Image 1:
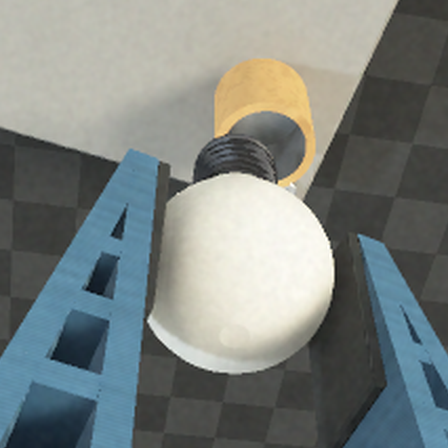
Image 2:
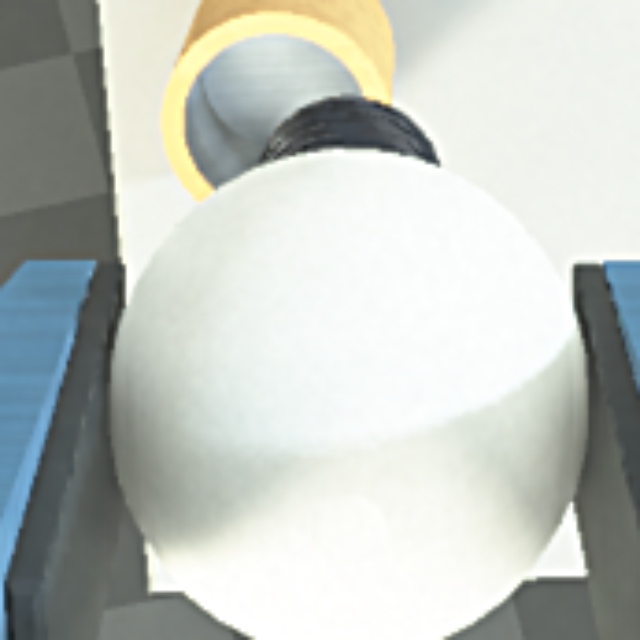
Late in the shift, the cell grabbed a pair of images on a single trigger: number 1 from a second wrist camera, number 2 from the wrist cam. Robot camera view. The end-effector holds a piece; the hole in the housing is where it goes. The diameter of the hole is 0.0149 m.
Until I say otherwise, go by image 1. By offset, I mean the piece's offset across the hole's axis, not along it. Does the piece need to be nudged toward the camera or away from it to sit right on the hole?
Away from it
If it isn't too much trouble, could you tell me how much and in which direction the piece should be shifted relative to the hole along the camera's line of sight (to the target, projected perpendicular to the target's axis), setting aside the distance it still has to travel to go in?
2.9 mm away from the camera
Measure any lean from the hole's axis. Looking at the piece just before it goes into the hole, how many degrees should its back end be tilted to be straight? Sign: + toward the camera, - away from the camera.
-2.2°
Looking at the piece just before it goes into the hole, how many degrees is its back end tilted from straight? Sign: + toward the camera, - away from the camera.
+2.2°
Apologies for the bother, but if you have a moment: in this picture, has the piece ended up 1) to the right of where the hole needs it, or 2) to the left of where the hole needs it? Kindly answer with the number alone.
2
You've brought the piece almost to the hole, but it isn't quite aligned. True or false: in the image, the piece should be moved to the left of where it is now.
False
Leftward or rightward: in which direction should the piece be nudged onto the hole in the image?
Rightward
